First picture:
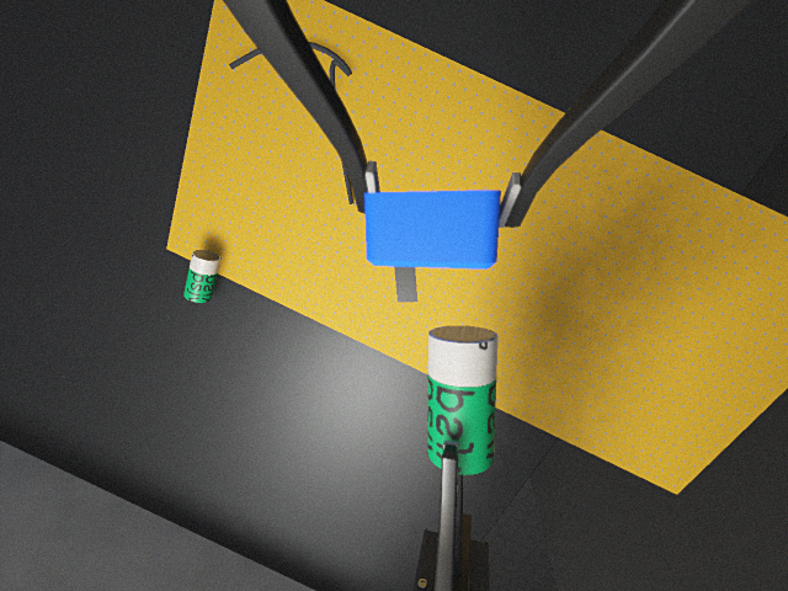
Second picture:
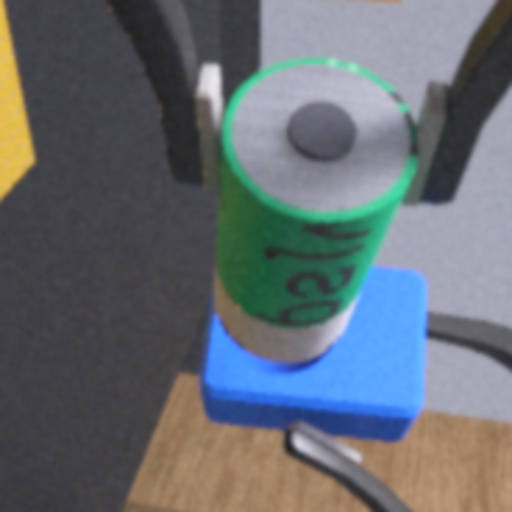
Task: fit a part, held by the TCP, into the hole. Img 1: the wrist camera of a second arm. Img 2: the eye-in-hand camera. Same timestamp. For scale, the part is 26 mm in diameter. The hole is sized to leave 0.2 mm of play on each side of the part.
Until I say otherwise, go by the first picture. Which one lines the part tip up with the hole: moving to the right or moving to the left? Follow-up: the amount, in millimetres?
left, 9.7 mm
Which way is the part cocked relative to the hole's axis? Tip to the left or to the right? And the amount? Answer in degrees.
left, 0.8°
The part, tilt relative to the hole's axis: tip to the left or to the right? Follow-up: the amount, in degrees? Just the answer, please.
left, 0.8°
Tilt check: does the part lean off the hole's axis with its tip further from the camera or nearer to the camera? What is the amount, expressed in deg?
further, 4.7°
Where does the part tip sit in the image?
[462, 332]
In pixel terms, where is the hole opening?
[438, 254]
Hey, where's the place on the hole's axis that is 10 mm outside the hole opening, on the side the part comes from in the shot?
[438, 281]
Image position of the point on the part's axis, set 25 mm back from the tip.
[461, 395]
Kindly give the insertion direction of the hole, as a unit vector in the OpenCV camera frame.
[-0.01, -0.97, -0.23]
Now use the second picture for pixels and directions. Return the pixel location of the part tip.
[281, 300]
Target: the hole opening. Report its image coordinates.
[280, 321]
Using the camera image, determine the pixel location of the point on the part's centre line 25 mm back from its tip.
[297, 233]
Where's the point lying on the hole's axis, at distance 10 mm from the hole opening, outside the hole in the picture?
[281, 301]
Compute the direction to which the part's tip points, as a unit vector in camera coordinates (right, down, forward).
[-0.04, 0.36, 0.93]
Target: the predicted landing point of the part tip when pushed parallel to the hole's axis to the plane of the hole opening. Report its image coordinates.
[278, 360]
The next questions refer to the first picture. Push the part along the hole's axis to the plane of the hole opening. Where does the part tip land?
[465, 255]
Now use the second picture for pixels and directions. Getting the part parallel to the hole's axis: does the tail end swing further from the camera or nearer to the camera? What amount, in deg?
further, 1.4°
